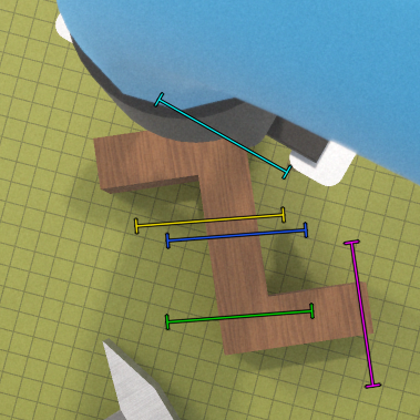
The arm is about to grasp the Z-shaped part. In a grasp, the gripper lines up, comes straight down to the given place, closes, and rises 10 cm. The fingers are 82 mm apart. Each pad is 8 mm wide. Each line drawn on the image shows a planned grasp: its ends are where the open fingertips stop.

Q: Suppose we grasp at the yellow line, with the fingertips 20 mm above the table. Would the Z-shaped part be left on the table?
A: No.
